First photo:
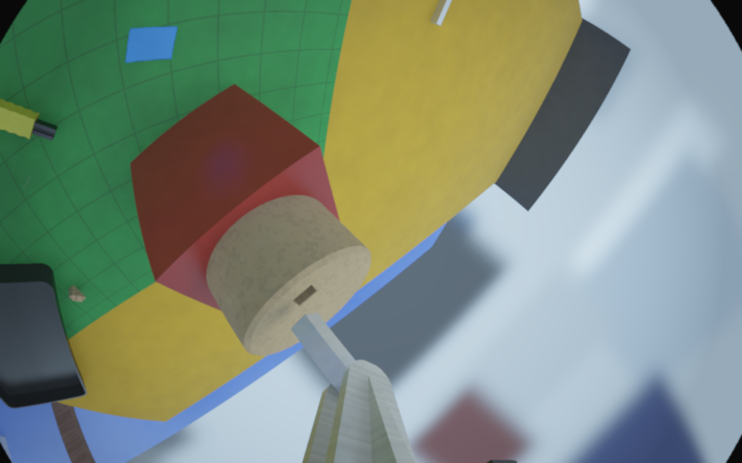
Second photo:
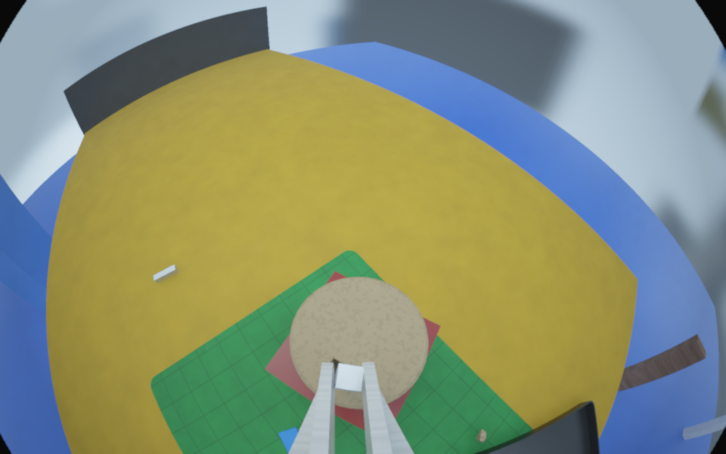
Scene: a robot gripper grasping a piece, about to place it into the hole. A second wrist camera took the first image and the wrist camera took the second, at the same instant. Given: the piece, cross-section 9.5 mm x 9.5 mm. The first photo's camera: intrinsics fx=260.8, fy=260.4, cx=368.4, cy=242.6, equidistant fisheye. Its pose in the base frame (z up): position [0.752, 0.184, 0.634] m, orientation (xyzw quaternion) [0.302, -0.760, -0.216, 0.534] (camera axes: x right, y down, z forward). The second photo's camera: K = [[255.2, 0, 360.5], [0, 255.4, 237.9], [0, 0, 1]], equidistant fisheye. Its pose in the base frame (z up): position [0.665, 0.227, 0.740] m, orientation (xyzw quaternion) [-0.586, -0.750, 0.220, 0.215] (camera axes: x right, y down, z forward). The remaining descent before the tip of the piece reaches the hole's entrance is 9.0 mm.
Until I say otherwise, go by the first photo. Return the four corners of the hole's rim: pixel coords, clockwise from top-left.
(292, 301), (311, 285), (317, 291), (299, 306)
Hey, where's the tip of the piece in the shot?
(304, 320)
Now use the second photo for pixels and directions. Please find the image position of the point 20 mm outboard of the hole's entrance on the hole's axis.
(335, 366)
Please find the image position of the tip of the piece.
(343, 381)
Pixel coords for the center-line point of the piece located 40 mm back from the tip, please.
(349, 377)
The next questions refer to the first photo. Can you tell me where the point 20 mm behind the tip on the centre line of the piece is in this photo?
(333, 359)
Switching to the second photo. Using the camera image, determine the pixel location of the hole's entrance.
(336, 370)
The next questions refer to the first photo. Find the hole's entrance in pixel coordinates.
(305, 296)
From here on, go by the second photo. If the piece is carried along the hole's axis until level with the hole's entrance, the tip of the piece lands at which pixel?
(343, 382)
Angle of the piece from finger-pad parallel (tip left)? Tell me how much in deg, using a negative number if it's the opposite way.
3.9
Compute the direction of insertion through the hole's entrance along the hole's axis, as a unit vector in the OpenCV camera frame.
[-0.07, 0.58, 0.81]
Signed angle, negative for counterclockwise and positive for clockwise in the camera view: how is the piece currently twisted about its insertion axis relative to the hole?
-21.9°
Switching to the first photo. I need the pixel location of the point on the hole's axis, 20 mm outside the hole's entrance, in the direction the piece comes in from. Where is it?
(335, 330)
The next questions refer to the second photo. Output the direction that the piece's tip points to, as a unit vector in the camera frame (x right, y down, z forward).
[-0.11, 0.56, 0.82]
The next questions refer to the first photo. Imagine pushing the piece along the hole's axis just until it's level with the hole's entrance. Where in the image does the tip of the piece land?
(291, 304)
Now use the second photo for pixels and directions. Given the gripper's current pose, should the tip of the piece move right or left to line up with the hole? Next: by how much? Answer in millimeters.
Left, 4.0 mm
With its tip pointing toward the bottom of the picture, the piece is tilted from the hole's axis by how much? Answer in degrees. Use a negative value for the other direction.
-1.7
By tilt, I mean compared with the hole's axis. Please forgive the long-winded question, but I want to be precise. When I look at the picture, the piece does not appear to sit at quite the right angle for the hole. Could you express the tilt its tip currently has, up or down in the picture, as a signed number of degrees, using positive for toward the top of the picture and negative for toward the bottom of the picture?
+1.7°
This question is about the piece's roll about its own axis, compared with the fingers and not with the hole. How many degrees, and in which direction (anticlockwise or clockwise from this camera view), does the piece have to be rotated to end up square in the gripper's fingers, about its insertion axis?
9.7°, anticlockwise
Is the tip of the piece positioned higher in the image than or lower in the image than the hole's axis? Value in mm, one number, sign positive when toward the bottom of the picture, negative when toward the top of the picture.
6.5
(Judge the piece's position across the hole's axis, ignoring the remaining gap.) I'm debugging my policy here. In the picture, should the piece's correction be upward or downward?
Upward
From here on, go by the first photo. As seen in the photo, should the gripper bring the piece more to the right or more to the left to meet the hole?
It should bring it more to the right.
